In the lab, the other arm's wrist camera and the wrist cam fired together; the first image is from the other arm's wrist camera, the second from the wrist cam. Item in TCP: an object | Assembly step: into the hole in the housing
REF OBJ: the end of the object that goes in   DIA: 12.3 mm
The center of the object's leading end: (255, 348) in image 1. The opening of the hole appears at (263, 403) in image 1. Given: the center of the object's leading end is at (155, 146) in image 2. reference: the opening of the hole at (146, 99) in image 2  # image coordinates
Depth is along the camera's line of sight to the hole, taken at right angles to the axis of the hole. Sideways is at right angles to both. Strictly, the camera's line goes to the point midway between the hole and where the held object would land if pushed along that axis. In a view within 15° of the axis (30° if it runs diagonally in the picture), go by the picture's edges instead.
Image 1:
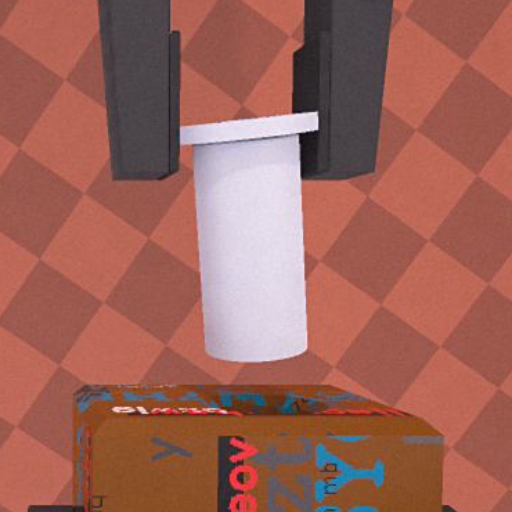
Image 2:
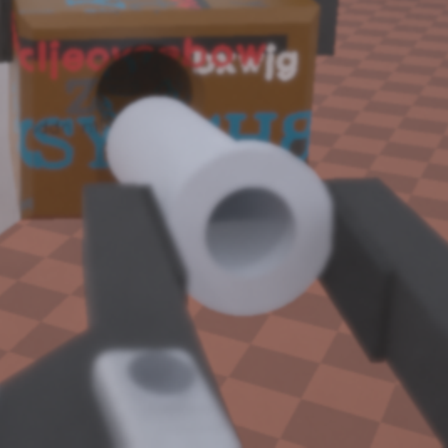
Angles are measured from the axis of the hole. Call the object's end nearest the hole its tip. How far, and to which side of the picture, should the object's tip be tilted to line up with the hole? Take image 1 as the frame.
4° to the left
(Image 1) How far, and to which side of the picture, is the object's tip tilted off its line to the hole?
4° to the right
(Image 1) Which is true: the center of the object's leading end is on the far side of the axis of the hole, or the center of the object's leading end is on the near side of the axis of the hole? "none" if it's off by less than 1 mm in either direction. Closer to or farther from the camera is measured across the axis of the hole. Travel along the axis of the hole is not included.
far side
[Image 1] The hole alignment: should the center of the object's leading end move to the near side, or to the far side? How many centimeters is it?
0.33 cm to the near side
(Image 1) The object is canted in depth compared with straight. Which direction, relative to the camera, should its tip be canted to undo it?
Toward the camera
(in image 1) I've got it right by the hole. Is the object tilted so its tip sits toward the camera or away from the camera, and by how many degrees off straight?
Tip away from the camera, 10°
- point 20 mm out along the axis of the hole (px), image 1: (265, 239)
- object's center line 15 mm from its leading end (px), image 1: (249, 229)
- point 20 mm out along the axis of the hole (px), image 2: (182, 171)
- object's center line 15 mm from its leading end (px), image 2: (200, 186)
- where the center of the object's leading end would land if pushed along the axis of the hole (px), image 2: (145, 124)
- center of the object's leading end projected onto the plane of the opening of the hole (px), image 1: (254, 399)
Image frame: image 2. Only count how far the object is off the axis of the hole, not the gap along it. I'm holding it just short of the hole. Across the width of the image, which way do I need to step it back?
To the right.
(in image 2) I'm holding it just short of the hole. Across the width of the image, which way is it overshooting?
To the left.
